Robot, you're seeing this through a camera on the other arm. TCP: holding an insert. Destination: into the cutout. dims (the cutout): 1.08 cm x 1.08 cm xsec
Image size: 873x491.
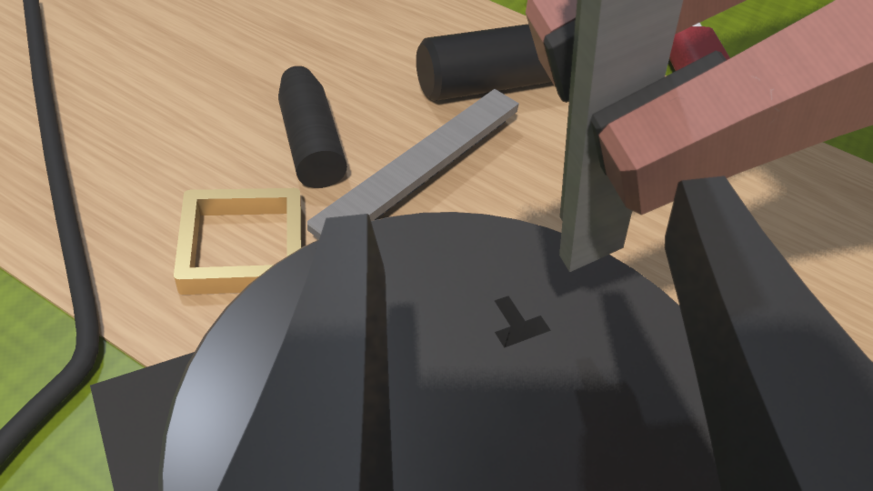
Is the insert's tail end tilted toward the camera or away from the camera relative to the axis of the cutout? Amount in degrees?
toward, 16°
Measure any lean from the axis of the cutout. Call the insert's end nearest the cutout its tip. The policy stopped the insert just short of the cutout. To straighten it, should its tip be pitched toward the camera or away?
Its tip should be pitched toward the camera.
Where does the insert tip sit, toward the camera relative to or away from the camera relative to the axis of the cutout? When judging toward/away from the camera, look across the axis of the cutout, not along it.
away
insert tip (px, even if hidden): (581, 237)
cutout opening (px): (514, 318)
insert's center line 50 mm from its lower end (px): (609, 36)
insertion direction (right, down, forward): [-0.10, 0.66, 0.75]
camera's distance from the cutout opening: 15.5 cm
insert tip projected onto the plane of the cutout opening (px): (551, 319)
